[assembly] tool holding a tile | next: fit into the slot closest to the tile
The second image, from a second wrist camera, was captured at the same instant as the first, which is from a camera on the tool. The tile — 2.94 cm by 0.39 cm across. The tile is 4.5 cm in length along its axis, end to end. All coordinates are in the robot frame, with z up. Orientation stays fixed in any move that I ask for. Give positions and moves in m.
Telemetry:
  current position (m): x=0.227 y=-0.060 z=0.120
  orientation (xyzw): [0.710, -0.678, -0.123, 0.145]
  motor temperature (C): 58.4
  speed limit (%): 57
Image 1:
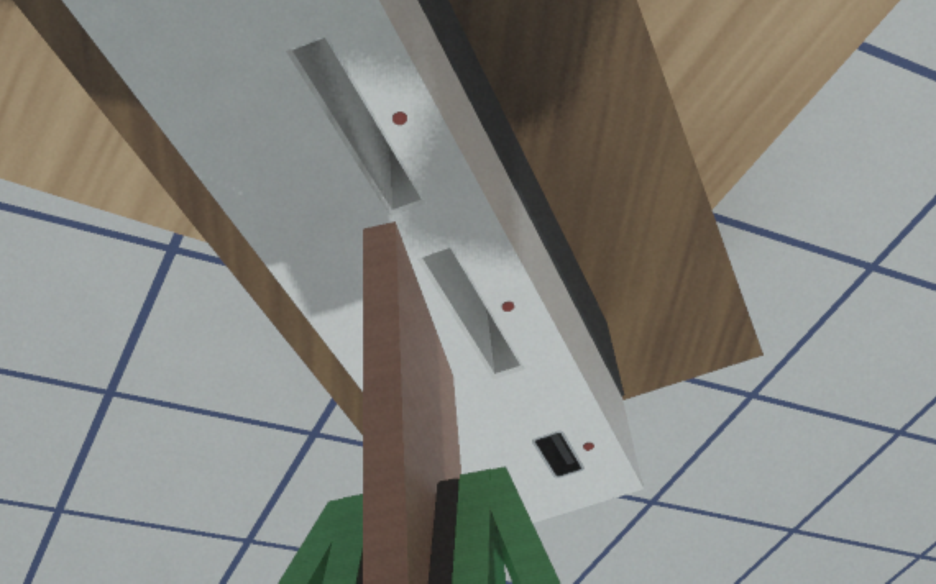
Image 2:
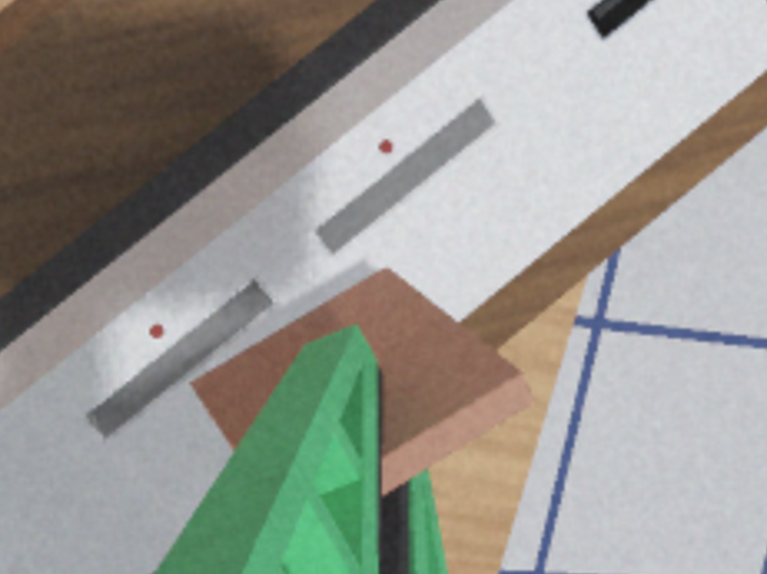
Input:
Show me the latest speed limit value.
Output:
57%

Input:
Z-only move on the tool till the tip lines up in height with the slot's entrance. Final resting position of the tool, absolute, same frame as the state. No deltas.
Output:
x=0.227 y=-0.060 z=0.101
